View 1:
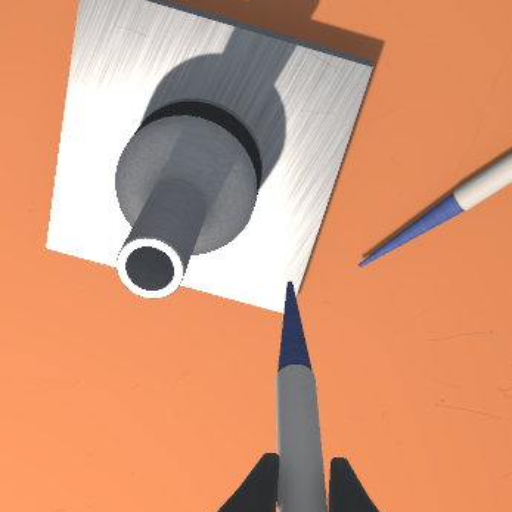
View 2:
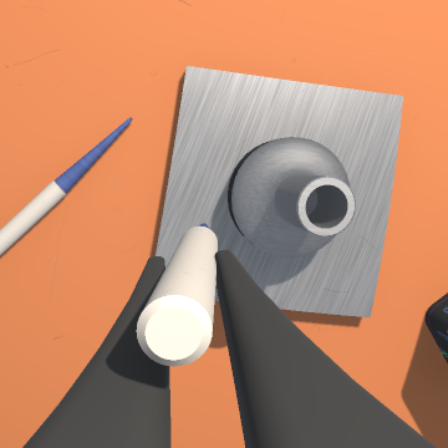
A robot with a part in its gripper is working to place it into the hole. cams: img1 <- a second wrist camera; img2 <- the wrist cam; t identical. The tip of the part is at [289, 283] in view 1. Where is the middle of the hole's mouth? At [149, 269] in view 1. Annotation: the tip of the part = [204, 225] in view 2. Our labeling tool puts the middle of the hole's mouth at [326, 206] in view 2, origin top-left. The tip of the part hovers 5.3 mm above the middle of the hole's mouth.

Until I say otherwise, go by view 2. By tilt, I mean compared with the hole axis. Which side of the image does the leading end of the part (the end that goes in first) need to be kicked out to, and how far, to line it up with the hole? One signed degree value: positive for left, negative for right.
5°

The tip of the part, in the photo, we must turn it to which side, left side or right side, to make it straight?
left

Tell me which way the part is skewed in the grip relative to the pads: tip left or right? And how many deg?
4° right

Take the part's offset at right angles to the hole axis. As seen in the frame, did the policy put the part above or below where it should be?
Below

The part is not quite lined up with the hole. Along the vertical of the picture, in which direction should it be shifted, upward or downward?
Upward
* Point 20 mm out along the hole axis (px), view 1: [132, 308]
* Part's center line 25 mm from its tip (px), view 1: [293, 338]
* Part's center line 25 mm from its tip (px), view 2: [201, 236]
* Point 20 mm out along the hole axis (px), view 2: [344, 211]
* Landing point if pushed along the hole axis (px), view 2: [203, 223]
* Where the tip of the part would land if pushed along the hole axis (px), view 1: [291, 273]

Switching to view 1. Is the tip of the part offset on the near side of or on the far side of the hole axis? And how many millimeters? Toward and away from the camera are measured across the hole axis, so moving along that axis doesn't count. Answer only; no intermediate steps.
9.5 mm to the near side

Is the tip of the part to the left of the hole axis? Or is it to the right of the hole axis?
Right

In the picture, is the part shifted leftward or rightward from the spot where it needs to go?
It's shifted rightward.
